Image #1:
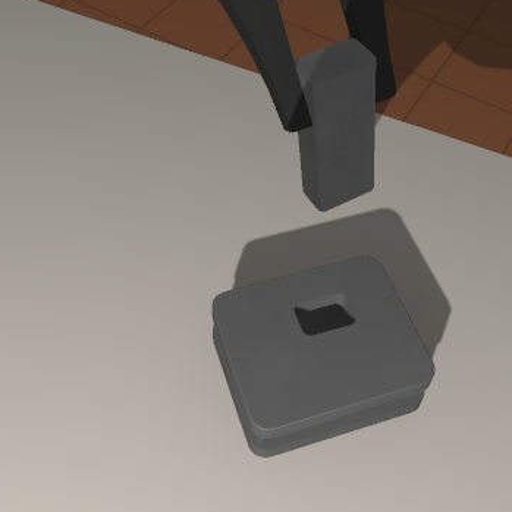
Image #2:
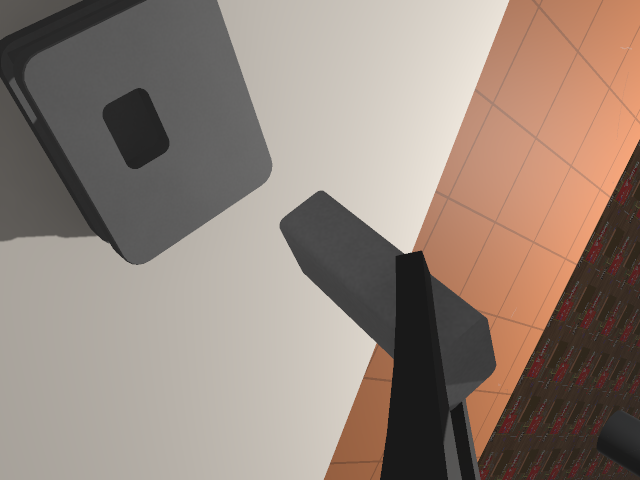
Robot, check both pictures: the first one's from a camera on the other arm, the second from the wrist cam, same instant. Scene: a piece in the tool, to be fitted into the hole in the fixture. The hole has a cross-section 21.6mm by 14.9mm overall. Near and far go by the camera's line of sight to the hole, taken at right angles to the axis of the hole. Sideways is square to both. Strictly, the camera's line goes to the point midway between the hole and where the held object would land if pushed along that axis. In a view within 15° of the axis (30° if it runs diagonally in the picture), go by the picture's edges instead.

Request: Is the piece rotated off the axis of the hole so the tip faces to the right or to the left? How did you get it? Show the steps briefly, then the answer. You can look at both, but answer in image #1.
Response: Tip at (338, 188)
30 mm back along its center line: (335, 108)
If it were straight, that would be at (351, 113)
The difference has a component of 16.5 px to the left
At about 3.77 px/mm, that's 16.5 / 3.77 = 4.4 mm
Its tail end leans asin(4.4 / 30) = 8° that way, so its tip points to the right
Final answer: right

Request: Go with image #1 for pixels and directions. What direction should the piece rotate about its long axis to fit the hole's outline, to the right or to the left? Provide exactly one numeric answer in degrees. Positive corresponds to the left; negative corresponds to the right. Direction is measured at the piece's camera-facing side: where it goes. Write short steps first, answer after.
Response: Across its tip, its midline runs from (310, 200) to (365, 176)
Matched to the hole, that would run from (308, 197) to (367, 179)
So it's rolled about 9° to the right
Final answer: 9

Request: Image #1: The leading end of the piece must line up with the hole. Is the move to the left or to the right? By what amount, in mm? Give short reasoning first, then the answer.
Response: Tip at (338, 188), hole at (324, 314)
Gap along the axis ≈ 76.7 mm
Pushed straight in, it lands at (314, 321)
Its miss has a component of 8.5 px to the left
Scale that way ≈ 2.62 px/mm
Offset = 8.5 / 2.62 = 3.2 mm
Final answer: right, 3.2 mm

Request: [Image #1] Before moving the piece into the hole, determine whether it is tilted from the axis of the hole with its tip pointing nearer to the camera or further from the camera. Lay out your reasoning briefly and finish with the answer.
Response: If it were straight, the piece would be seen about 42° from end-on
It's seen about 45° from end-on
Its tail end leans 45 - 42 = 3° further from the camera, so its tip points nearer to the camera
Final answer: nearer

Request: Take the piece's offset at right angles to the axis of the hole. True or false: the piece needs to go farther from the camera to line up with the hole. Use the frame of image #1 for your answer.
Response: True

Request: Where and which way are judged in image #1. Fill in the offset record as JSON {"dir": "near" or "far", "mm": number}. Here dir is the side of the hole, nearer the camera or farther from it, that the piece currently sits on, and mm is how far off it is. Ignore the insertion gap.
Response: {"dir": "near", "mm": 4.3}
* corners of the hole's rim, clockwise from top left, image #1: (291, 305), (343, 291), (358, 322), (305, 337)
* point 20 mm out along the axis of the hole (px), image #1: (330, 285)
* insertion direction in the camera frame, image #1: [-0.04, 0.60, 0.80]
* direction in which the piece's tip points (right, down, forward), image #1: [0.10, 0.65, 0.76]
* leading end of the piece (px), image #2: (313, 233)
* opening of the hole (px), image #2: (137, 129)
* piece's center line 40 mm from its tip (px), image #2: (444, 347)
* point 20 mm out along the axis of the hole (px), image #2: (170, 148)
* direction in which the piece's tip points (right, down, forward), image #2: [-0.57, -0.50, 0.65]
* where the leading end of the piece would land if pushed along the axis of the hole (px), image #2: (150, 140)
